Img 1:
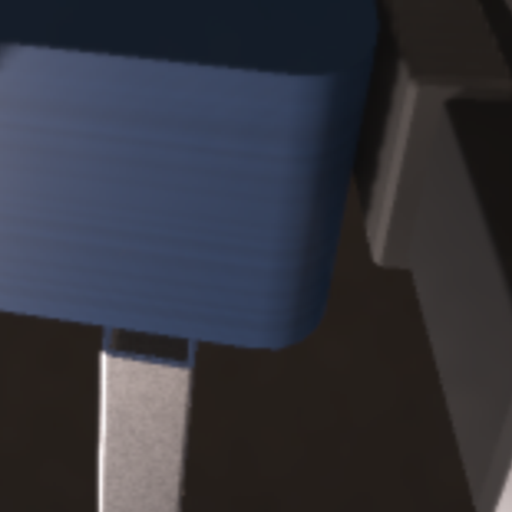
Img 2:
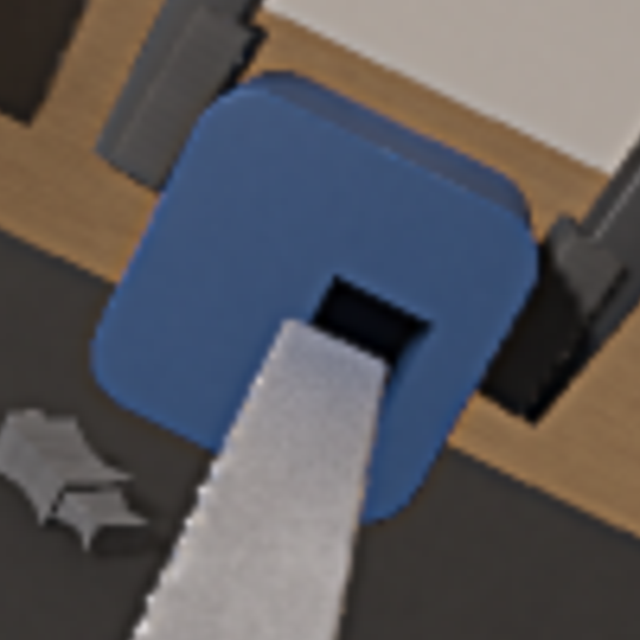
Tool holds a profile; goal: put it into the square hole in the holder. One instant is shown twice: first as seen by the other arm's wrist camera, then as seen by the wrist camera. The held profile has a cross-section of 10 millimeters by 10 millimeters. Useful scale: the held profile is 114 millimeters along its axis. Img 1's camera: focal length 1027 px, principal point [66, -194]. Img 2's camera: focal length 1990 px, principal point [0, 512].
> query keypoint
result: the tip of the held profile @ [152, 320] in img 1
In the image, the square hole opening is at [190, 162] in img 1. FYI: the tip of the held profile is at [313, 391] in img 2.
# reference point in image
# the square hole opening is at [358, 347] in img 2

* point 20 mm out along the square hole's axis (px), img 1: [180, 291]
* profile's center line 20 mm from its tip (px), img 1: [146, 422]
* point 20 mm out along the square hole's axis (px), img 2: [346, 391]
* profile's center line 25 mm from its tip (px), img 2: [289, 463]
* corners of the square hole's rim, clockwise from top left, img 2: [334, 273], [434, 323], [382, 419], [284, 370]
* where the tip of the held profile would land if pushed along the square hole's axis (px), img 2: [332, 334]
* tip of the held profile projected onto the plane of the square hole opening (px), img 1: [161, 158]
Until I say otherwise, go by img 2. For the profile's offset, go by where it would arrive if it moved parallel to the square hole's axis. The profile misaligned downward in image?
No
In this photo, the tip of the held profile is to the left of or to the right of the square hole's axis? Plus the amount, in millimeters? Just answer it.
2.6 mm left
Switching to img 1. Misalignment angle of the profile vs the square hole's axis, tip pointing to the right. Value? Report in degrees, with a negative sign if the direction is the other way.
0.0
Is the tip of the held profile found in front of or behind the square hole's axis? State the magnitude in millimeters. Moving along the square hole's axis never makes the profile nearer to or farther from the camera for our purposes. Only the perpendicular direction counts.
0.1 mm behind
